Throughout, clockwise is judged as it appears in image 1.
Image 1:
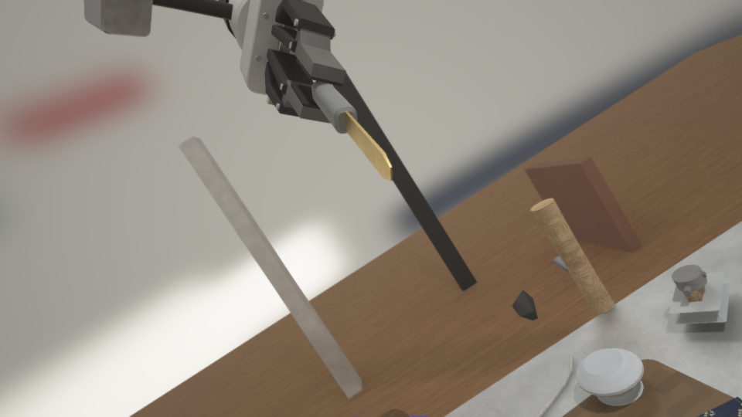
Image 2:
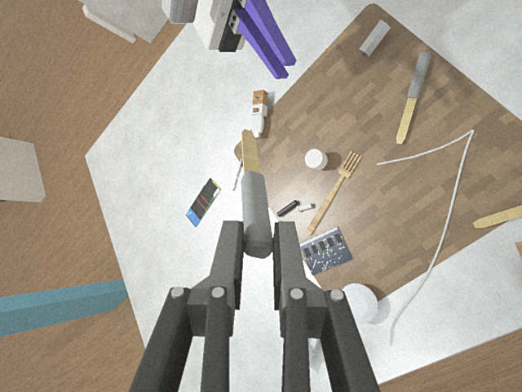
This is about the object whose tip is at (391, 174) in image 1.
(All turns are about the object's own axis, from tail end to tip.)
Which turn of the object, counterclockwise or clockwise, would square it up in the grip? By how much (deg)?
22.4° clockwise
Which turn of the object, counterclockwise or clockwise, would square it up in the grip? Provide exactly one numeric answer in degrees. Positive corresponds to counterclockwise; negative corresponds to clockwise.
-22.4
